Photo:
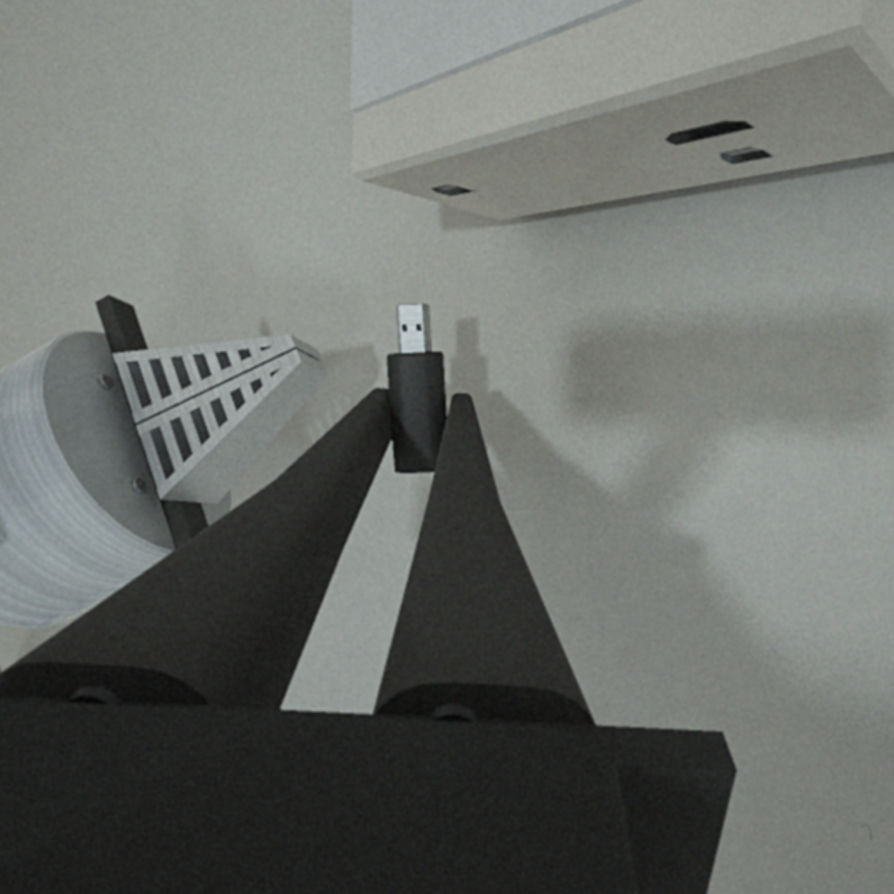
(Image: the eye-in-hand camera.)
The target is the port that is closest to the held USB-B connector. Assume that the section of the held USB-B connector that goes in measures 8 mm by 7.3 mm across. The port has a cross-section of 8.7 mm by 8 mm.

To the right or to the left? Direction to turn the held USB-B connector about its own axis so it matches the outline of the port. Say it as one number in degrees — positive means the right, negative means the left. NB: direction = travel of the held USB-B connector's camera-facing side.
-44
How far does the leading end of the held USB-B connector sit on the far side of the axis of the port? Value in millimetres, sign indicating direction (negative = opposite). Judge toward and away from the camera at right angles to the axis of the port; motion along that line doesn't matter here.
2
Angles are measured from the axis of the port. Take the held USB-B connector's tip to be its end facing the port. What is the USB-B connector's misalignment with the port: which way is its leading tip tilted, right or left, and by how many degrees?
Left, 5 degrees
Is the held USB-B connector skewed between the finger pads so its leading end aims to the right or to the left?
Left
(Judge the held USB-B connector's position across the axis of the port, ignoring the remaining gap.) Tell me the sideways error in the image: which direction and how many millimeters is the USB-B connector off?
Left, 9 mm
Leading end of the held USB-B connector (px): [412, 304]
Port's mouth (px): [450, 190]
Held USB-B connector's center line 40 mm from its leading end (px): [421, 461]
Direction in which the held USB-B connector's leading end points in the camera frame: [-0.04, -0.99, -0.14]
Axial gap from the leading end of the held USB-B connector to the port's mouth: 28 mm
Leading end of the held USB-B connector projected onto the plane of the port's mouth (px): [415, 189]
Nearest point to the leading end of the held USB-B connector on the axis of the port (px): [447, 305]
